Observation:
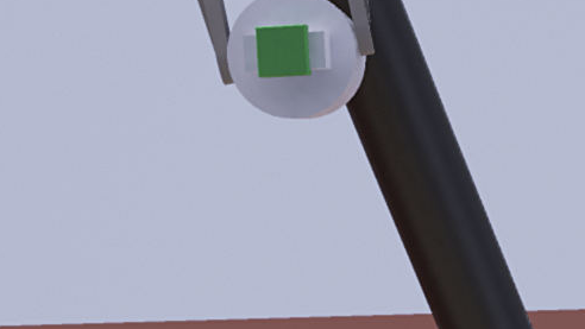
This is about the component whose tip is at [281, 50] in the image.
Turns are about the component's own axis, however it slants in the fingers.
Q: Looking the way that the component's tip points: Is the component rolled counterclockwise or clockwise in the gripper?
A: counterclockwise
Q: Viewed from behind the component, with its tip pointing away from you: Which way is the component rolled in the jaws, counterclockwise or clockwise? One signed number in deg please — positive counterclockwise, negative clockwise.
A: 9
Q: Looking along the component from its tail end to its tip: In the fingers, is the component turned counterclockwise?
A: yes
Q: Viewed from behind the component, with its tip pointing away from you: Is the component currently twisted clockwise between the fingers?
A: no
